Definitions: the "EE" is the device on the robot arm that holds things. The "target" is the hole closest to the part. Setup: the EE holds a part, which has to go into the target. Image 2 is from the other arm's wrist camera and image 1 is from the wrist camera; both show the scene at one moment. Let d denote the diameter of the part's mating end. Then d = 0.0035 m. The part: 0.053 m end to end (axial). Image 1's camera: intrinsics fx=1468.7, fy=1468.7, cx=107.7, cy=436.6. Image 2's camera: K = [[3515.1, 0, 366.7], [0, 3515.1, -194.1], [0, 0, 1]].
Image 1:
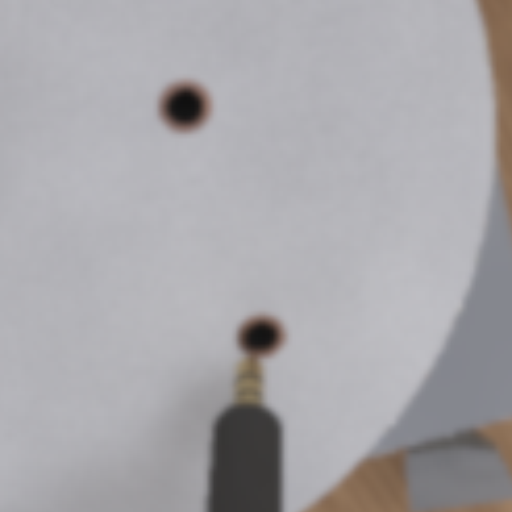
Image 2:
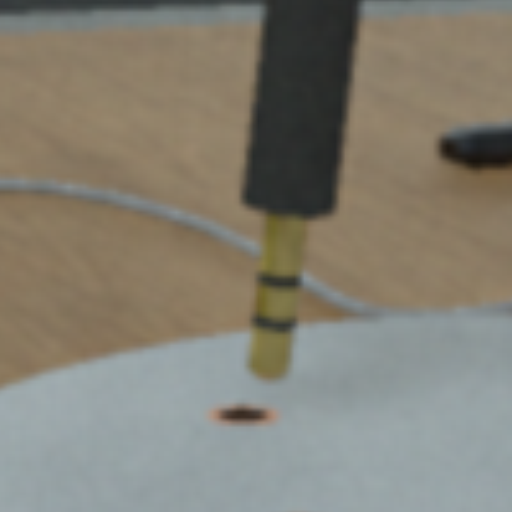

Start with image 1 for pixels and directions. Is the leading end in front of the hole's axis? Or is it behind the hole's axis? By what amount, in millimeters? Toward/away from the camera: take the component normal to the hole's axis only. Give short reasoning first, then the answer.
Image 1: leading end at x=250, y=368, hole at x=261, y=336
Image 2: leading end at x=267, y=376, hole at x=243, y=415
Let g be the gap along the axis, d the offset away from image 1's camera, and s the offset to the right in image 1
s ≈ -1.9 mm
In image 1 it looks 3.3 mm out along the axis: 0.49 g + 0.87 d + 0.01 s = 3.3
In image 2 it looks 3.2 mm out along the axis: 0.96 g + 0.27 d = 3.2
Solving: g = 2.7 mm, d = 2.3 mm
Final answer: Behind, 2.3 mm
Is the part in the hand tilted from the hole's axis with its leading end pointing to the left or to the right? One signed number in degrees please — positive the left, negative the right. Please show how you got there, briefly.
Leading end at x=250, y=368
20 mm back along its center line: x=246, y=462
If it were straight, that would be at x=265, y=464
The difference has a component of 18.5 px to the left
At about 9.63 px/mm, that's 18.5 / 9.63 = 1.9 mm
Its rear end leans asin(1.9 / 20) = 5° that way, so its leading end points to the right
Final answer: -5
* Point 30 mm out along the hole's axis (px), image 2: x=251, y=42
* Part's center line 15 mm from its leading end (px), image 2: x=289, y=193
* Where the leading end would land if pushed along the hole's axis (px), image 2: x=266, y=408
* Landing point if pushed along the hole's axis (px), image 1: x=248, y=356
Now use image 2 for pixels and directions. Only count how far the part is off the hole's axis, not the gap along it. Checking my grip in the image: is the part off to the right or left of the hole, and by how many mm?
Right, 1.8 mm
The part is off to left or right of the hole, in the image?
Right
